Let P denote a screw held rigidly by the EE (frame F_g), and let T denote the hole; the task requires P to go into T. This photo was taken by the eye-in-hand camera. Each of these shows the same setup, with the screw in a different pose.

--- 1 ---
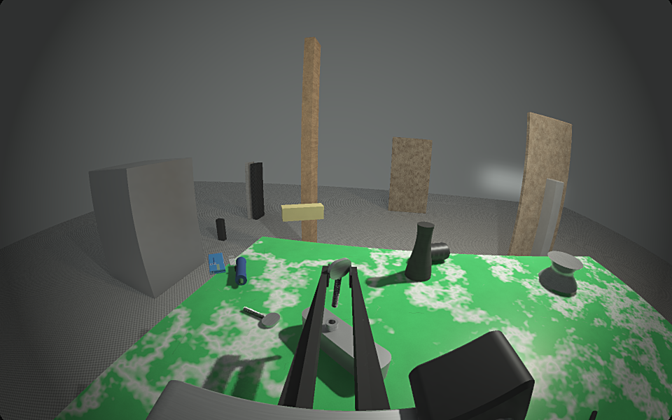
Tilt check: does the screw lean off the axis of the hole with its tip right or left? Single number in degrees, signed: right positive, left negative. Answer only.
-4.8
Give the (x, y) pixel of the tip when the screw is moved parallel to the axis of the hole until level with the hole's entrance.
(334, 321)
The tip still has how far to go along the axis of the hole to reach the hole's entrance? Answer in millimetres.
16.8 mm

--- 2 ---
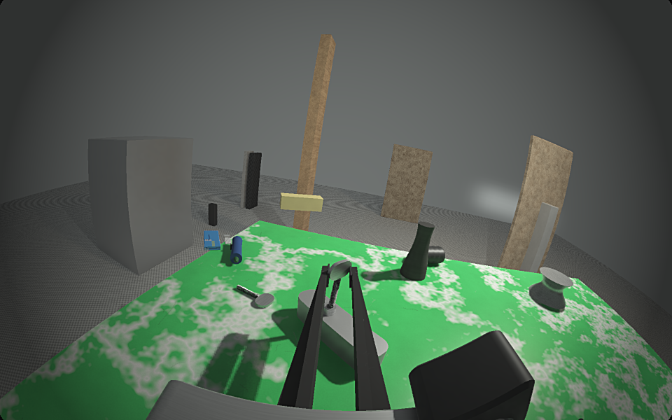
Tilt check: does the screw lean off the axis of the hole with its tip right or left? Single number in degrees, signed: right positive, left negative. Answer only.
-2.4
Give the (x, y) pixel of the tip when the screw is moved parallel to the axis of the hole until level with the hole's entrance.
(331, 307)
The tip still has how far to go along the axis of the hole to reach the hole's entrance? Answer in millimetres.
3.1 mm

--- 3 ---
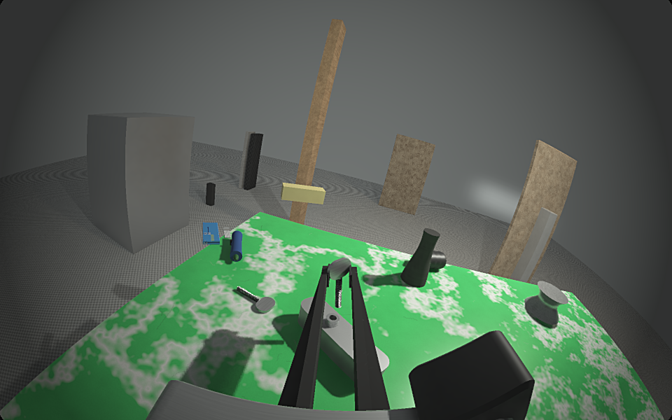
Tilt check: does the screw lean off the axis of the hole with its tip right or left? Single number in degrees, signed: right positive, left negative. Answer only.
+11.4
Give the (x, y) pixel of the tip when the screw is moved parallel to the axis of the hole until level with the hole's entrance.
(335, 315)
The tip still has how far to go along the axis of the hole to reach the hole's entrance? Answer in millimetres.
10.1 mm

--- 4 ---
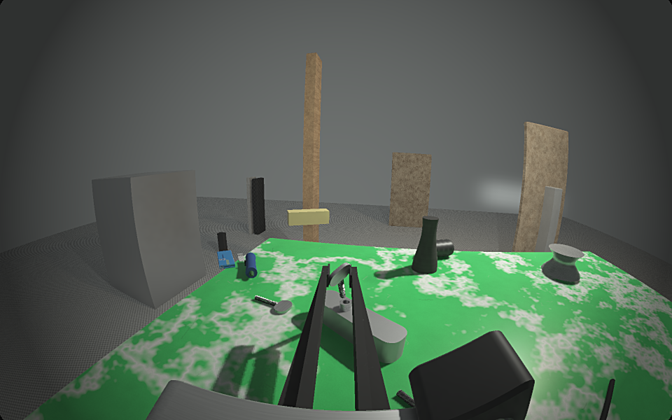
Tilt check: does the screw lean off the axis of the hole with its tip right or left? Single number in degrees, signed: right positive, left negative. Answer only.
+4.5
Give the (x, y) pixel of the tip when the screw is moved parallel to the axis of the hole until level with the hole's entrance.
(342, 300)
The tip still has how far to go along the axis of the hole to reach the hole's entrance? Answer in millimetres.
4.2 mm

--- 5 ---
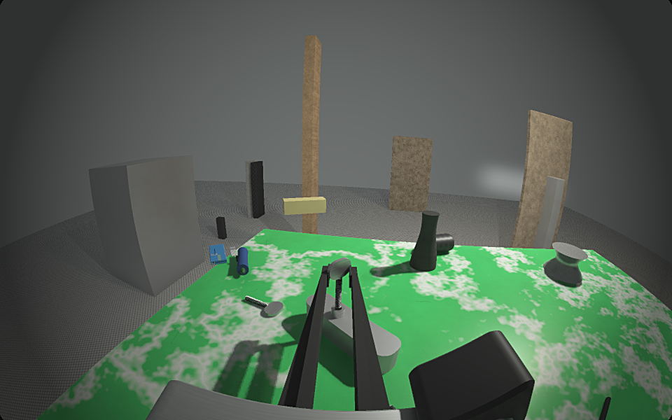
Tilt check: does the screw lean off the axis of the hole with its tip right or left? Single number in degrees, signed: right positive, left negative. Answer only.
0.0
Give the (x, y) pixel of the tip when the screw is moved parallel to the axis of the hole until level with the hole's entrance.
(337, 308)
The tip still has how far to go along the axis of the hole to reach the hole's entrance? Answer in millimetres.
1.7 mm
